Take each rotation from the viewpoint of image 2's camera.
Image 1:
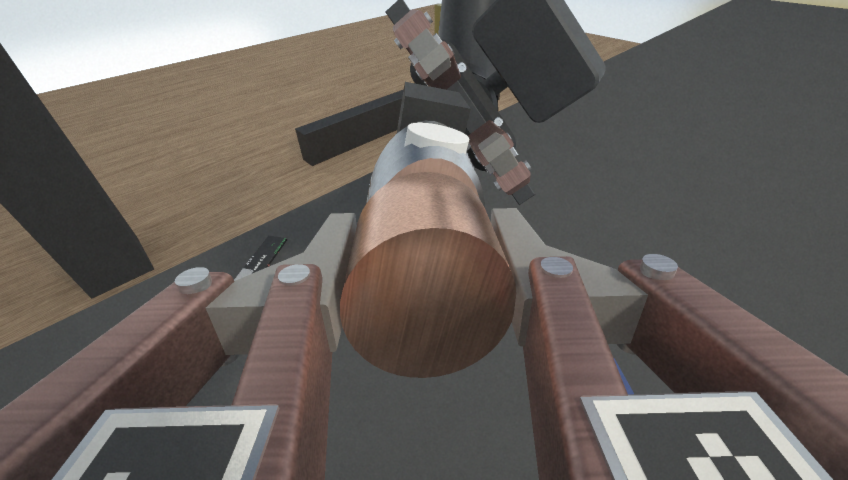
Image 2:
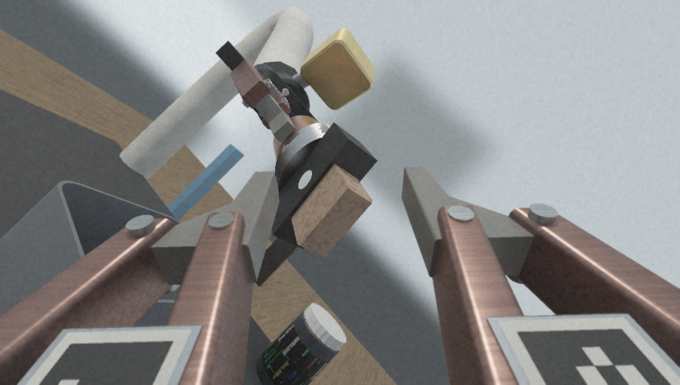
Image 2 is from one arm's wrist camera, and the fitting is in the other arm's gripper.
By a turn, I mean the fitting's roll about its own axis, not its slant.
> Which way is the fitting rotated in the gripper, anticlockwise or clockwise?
Anticlockwise
